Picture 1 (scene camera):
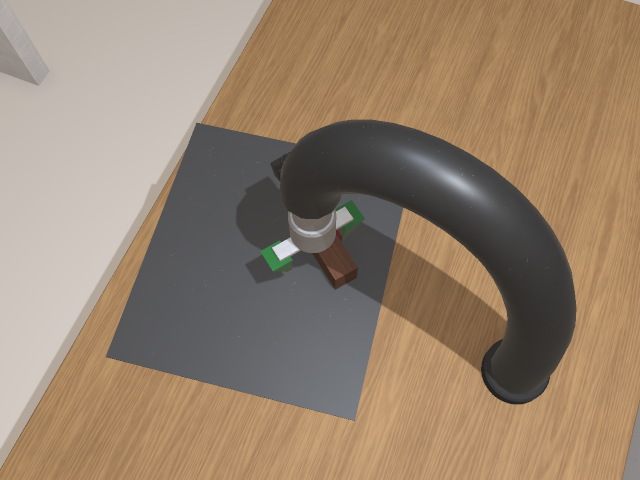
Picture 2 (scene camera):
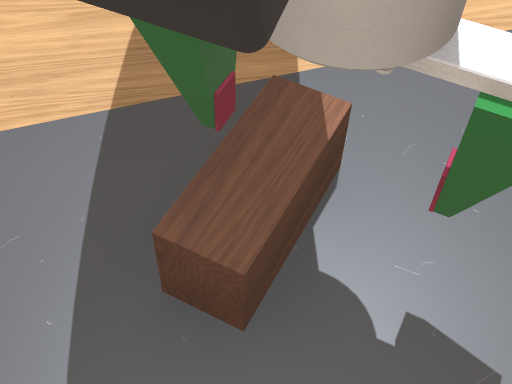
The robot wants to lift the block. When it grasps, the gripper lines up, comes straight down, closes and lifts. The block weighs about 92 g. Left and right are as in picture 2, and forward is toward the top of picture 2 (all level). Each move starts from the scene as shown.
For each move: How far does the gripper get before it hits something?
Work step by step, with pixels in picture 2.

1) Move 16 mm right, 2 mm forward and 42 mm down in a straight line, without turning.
Path of the gripper's tip: (325, 157) to (353, 222)
Height above the table: 57 mm to 15 mm
After 17 mm, a finger hits the block at (235, 158).
Answer: About 17 mm

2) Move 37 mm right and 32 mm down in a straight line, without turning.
Path of the gripper's tip: (325, 157) to (407, 211)
Height above the table: 57 mm to 25 mm
After 24 mm, a finger hits the block at (264, 159).
Answer: About 24 mm
